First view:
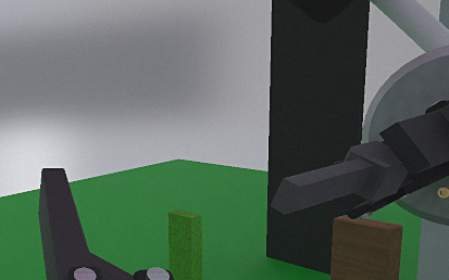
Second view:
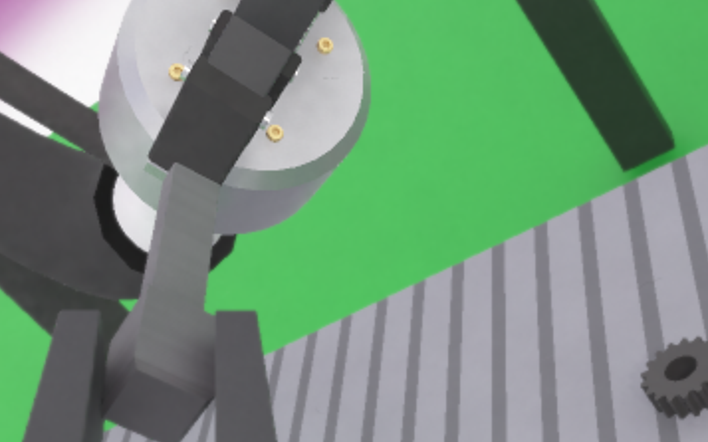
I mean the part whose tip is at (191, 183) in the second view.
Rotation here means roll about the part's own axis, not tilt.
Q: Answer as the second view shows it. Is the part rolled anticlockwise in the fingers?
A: No
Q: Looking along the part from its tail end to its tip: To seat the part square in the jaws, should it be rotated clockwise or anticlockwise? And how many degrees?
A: 29 degrees anticlockwise
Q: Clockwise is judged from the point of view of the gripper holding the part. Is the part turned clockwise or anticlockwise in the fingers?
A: Clockwise
